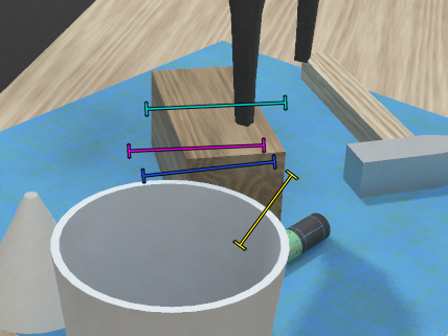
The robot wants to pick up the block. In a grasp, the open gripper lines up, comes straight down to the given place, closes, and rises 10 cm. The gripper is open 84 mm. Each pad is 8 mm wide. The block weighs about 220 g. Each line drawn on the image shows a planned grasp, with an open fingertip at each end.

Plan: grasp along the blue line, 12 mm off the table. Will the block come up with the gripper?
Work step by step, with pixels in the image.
Open fingertips: (143, 175) and (274, 161)
Way in: clear.
The fingers overlap it by 42 mm from their tips.
Width at the pads: 55 mm
Once gripped, the pads press on it head-on.
Weight: about 220 g
Center of mass: (211, 147), 1 mm horizontally from the middle of where it's gripped
The pads can hold that.
Answer: Yes
